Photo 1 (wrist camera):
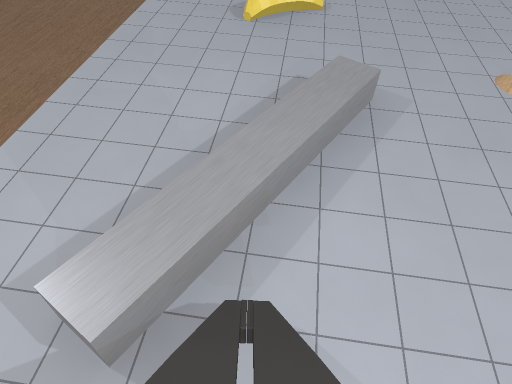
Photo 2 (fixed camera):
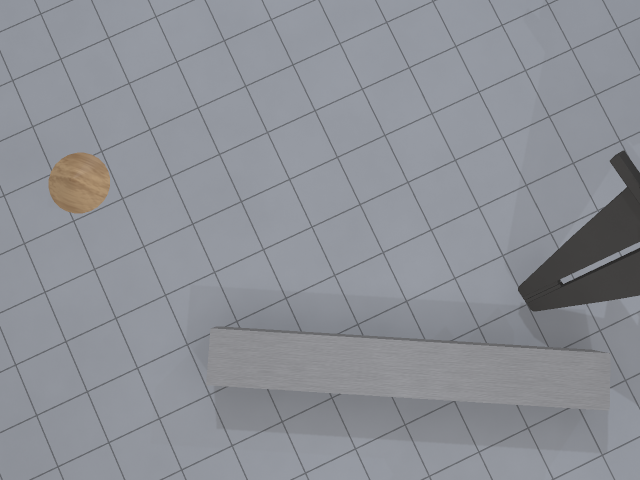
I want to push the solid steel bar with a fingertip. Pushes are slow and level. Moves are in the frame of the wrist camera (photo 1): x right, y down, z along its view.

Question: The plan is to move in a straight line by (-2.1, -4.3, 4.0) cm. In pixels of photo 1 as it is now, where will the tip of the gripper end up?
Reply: (210, 203)

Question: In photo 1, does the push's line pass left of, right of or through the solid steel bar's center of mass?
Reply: Left of it

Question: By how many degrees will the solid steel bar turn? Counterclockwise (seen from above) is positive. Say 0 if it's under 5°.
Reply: -12

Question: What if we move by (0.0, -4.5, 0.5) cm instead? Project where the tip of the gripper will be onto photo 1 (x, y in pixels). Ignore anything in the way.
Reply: (247, 201)
